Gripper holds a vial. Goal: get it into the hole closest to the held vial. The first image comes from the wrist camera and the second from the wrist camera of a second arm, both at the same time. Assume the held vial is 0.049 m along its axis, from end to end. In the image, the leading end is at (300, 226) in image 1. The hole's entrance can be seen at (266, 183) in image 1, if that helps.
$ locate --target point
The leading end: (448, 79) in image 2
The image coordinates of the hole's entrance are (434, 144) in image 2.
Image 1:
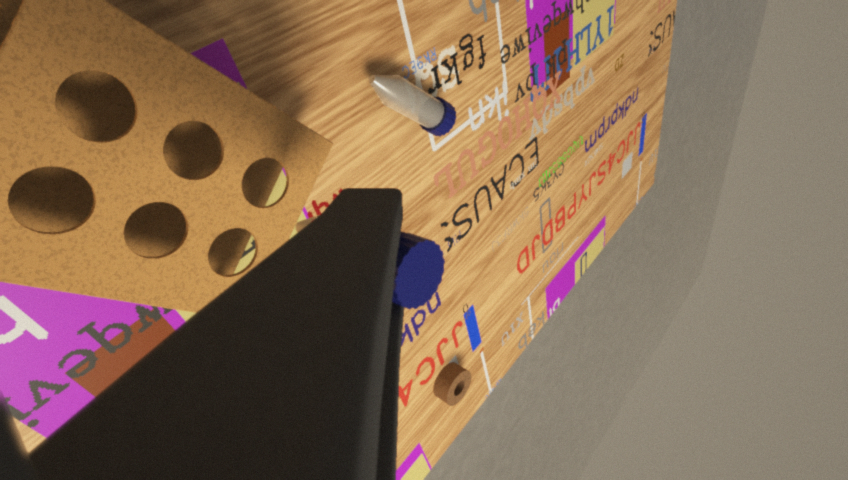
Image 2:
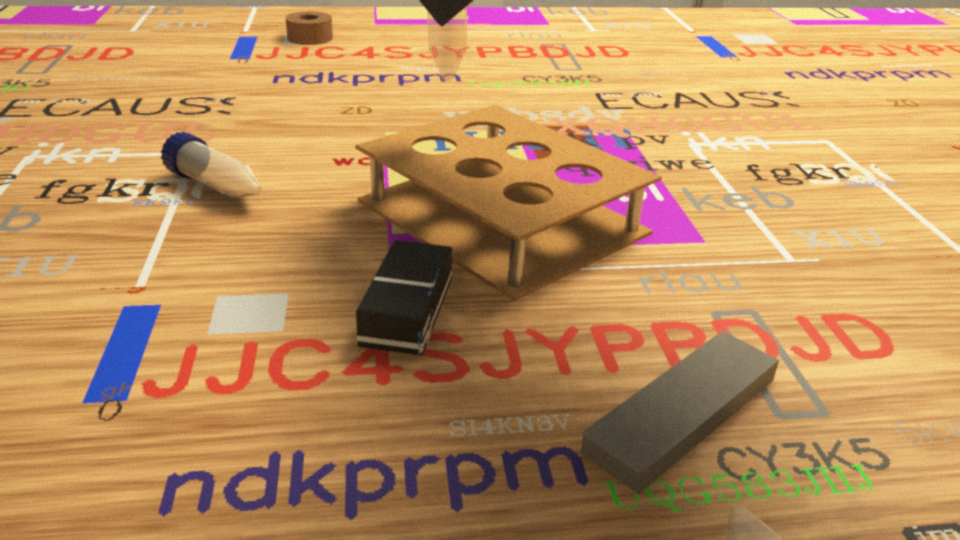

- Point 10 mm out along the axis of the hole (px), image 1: (283, 191)
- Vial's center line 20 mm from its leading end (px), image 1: (342, 243)
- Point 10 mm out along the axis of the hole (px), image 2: (434, 119)
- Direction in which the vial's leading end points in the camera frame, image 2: [-0.01, 0.81, 0.59]
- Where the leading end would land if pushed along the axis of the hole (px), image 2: (447, 138)
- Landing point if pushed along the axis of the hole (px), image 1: (260, 205)
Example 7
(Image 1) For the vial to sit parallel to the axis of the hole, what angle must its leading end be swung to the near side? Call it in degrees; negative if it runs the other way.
2
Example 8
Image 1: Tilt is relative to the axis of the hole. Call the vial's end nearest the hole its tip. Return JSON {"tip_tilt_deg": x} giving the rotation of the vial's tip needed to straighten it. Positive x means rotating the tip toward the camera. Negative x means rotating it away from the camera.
{"tip_tilt_deg": 2}
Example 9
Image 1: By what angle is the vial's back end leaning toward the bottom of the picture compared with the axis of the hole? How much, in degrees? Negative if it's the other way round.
-4
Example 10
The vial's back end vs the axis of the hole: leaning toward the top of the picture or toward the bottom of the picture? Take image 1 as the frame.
Up
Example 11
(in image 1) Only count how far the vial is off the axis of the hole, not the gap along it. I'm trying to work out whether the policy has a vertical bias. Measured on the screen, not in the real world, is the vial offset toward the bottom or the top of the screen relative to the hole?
Bottom
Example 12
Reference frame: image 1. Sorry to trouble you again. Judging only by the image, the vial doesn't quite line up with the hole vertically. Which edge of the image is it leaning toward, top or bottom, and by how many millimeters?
Bottom, 7.3 mm
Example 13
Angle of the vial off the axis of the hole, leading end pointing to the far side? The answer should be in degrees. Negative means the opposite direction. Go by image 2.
4
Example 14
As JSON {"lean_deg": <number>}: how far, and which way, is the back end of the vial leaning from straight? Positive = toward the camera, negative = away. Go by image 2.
{"lean_deg": 4}
